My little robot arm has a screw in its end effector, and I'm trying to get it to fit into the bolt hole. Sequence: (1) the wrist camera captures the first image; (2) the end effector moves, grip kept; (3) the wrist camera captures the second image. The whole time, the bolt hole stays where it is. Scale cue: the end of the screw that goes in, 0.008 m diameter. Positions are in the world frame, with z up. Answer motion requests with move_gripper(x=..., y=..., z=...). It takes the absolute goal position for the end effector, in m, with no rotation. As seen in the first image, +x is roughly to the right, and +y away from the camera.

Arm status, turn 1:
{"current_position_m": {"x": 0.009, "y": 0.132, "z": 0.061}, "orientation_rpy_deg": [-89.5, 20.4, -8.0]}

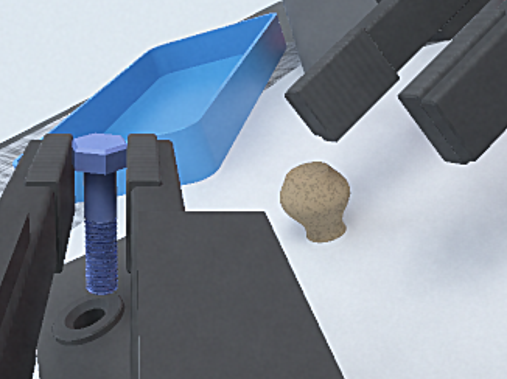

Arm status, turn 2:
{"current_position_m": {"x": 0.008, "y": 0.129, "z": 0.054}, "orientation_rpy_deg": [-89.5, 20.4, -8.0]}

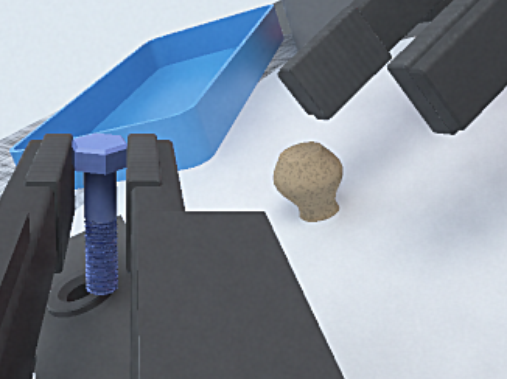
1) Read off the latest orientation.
[-89.5, 20.4, -8.0]
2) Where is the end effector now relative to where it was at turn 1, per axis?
{"x": -0.001, "y": -0.003, "z": -0.007}
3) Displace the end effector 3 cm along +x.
move_gripper(x=0.038, y=0.129, z=0.054)
